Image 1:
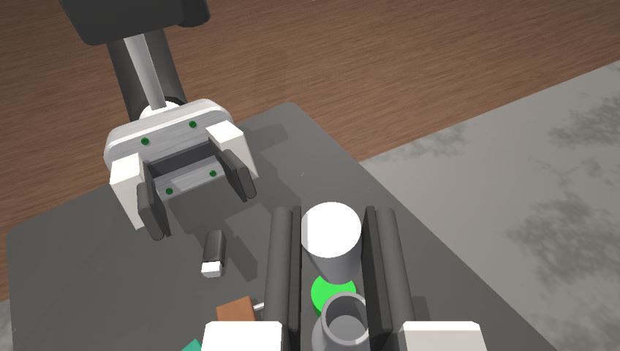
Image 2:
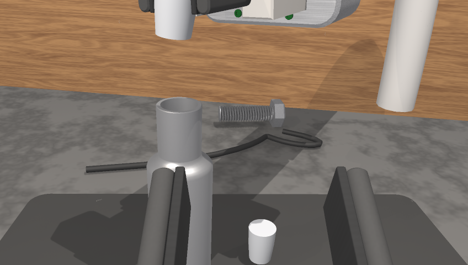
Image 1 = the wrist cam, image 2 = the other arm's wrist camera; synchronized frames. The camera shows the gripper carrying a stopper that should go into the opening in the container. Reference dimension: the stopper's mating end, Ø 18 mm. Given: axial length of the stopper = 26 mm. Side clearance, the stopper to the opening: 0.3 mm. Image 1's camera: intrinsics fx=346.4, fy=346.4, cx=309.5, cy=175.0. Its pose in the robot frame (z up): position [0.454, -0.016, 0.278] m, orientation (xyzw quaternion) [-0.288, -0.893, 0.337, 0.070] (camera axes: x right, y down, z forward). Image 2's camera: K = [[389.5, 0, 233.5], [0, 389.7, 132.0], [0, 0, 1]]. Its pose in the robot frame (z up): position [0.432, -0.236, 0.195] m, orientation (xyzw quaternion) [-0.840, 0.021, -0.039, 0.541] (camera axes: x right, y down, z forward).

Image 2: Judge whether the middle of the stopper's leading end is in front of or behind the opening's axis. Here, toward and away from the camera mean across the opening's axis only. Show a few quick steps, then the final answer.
Image 2: lower end at (173, 35), opening at (179, 104)
Image 1: lower end at (338, 263), opening at (347, 317)
Let g be the gap along the axis, d the offset away from image 2's camera, and s the offset to the right in image 2
s ≈ -2.0 mm
In image 2 it looks 30.2 mm out along the axis: 0.94 g + 0.35 d = 30.2
In image 1 it looks 17.6 mm out along the axis: 0.31 g - 0.68 d - 0.66 s = 17.6
Solving: g = 35.1 mm, d = -7.9 mm
So: In front
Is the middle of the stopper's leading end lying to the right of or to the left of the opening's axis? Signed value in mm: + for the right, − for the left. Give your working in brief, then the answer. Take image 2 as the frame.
Lower end at (173, 35), opening at (179, 104)
Gap along the axis ≈ 35.1 mm
Pushed straight in, it lands at (175, 110)
Its miss has a component of 4.2 px to the left
Scale that way ≈ 2.08 px/mm
Offset = 4.2 / 2.08 = 2.0 mm
So: -2.0
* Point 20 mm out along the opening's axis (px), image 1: (348, 299)
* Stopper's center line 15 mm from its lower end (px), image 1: (333, 244)
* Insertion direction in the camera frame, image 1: [0.07, 0.64, 0.76]
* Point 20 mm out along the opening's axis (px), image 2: (178, 64)
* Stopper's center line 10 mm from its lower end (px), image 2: (175, 12)
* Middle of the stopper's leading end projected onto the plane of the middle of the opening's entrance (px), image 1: (338, 299)
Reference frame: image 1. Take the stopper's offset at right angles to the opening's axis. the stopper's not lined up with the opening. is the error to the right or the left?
to the left
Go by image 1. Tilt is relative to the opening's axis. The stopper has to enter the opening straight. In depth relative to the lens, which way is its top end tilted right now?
Toward the lens
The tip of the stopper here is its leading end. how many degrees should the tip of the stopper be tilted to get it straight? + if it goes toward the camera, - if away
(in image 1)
+2°
